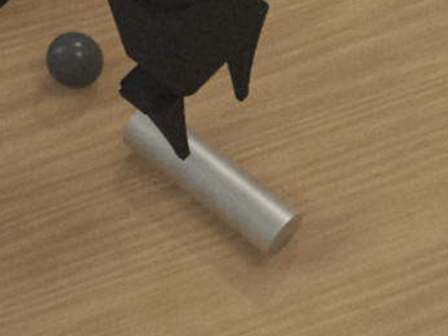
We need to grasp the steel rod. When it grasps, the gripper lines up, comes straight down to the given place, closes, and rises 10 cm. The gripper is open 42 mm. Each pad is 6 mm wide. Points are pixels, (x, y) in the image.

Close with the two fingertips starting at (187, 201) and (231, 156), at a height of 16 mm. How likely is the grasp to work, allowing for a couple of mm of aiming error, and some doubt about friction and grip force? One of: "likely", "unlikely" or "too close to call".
likely
